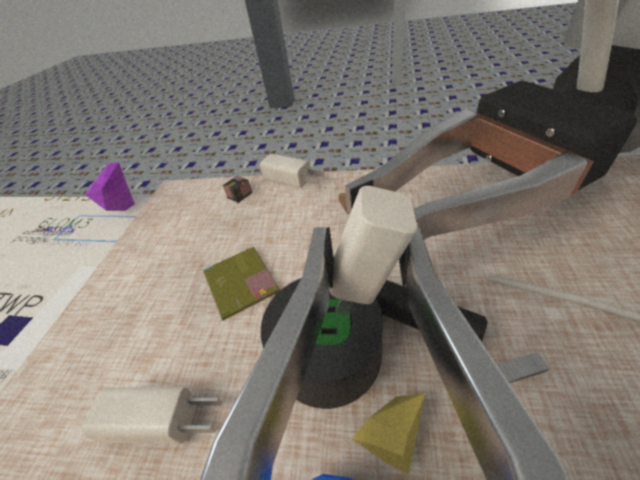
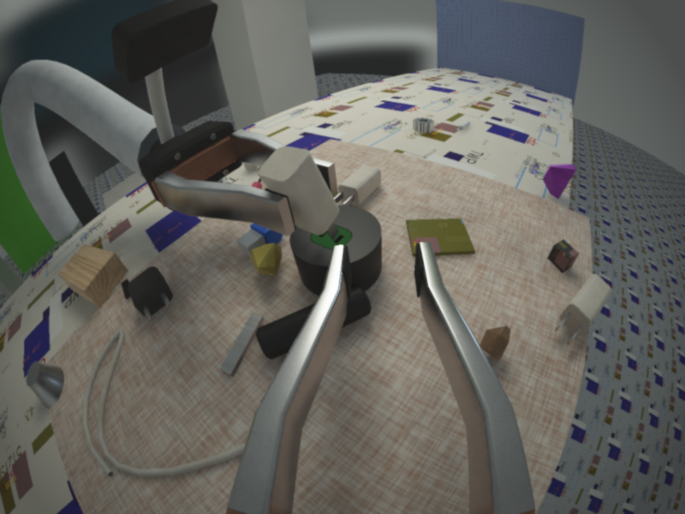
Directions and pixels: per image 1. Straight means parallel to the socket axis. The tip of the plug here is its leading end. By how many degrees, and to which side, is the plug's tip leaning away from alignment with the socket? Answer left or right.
19 degrees, left

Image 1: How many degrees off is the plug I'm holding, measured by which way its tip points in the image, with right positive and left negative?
-19°

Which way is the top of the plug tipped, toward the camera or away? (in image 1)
toward

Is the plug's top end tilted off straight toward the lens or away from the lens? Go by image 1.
Toward the lens, 3 degrees.

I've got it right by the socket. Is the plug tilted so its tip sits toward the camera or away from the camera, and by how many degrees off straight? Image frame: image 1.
Tip away from the camera, 3°

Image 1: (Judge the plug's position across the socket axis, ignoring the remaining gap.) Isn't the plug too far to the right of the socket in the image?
Yes

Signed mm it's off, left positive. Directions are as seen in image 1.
-7 mm

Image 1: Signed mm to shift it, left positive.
7 mm

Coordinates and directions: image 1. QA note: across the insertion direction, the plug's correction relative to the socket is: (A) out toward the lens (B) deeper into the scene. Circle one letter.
A
